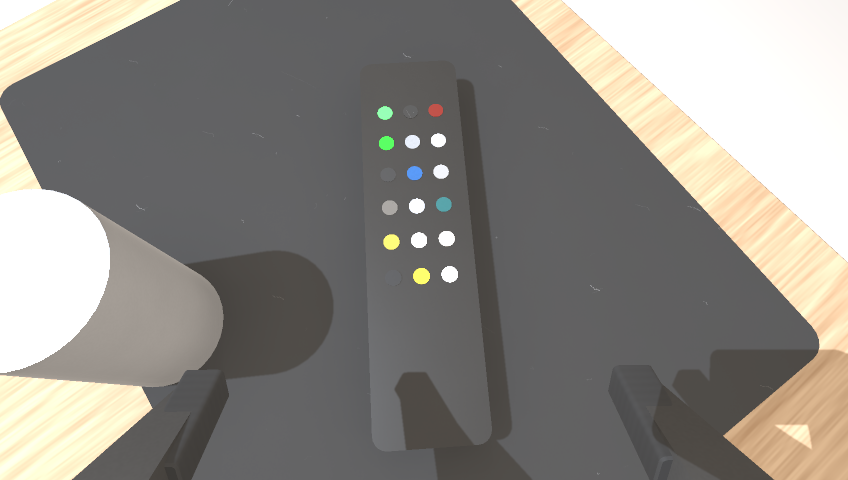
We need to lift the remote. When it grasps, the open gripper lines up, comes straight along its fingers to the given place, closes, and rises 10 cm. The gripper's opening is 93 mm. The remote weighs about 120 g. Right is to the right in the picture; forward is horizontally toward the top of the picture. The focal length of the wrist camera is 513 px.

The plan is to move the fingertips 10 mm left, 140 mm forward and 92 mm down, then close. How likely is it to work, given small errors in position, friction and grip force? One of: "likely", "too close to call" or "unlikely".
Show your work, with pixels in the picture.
Open fingertips: (306, 100) and (493, 99)
Their height above the table: 9 mm
Way in: clear.
The fingers overlap it by 17 mm from their tips.
Width at the pads: 47 mm
Once gripped, the pads press on it about 5° from head-on.
Weight: about 120 g
Center of mass: (418, 238)
The pads can hold that.
Answer: likely
